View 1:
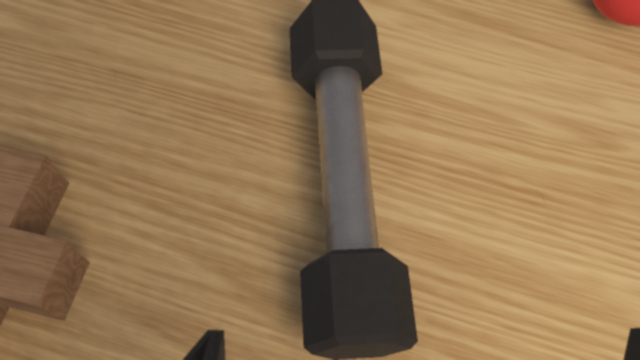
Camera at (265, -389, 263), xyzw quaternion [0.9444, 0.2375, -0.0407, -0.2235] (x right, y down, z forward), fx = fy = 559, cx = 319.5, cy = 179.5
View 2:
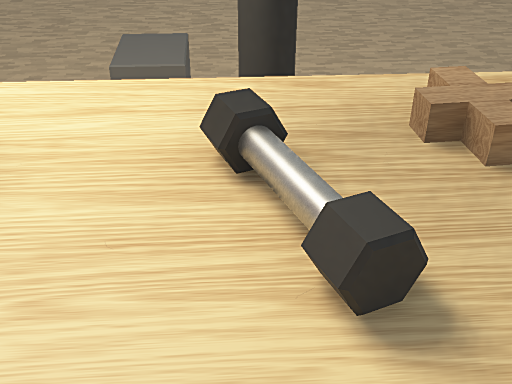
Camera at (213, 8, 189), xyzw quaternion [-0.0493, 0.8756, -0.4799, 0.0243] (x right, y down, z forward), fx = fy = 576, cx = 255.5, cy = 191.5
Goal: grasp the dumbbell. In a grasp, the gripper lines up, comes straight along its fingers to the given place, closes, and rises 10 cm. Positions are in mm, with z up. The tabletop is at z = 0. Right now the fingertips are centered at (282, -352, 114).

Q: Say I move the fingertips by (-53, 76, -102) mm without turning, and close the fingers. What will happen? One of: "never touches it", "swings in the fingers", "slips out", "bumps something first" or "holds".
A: holds

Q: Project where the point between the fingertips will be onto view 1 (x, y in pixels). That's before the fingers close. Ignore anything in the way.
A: (347, 192)

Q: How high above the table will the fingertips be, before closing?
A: 12 mm

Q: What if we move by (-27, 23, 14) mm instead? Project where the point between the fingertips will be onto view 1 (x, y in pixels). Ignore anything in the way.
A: (376, 213)

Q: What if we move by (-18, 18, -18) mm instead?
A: (383, 278)

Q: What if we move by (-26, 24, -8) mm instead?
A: (373, 241)
